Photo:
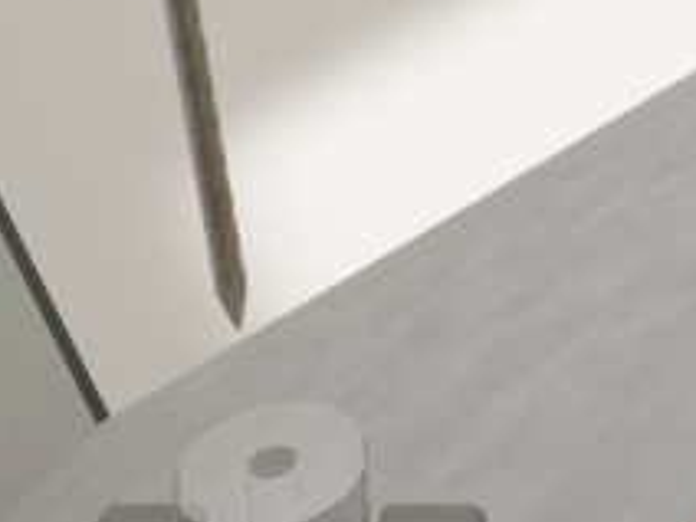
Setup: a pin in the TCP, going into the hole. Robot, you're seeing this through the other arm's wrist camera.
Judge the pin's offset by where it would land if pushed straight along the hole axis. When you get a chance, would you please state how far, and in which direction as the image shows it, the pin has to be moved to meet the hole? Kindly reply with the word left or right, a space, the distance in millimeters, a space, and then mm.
right 2 mm
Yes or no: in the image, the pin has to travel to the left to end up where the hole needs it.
No
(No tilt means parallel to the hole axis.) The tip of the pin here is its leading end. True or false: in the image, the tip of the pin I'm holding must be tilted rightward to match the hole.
False
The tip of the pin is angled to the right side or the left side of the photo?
It is angled to the right side.
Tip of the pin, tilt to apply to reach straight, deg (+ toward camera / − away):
5°
